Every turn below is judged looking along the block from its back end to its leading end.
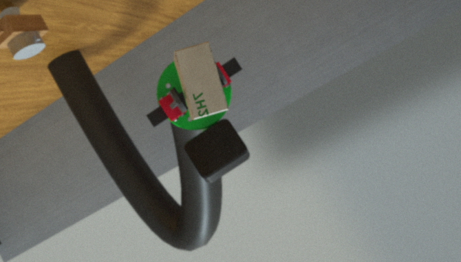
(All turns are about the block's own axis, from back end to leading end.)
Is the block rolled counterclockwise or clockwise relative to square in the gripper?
Counterclockwise
